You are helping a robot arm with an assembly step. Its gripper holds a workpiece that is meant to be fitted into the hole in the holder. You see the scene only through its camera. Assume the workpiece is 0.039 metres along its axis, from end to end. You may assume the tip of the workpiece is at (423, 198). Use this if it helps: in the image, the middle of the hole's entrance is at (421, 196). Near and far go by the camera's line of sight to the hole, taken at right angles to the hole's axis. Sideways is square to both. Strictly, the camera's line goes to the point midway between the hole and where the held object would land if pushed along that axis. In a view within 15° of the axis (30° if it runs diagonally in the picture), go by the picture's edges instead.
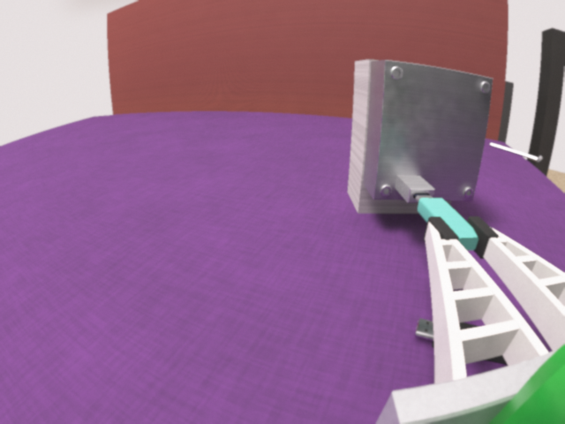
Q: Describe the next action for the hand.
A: It's lined up and straight, so push it straight in.
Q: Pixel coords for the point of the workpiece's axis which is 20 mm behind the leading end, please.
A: (443, 218)
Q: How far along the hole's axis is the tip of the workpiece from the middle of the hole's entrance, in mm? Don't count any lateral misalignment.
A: 2.4 mm
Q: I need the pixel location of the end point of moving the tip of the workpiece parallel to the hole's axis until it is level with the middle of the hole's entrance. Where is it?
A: (421, 195)
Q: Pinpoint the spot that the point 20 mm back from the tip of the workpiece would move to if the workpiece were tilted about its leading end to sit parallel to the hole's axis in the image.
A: (443, 218)
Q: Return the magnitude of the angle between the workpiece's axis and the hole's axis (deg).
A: 0
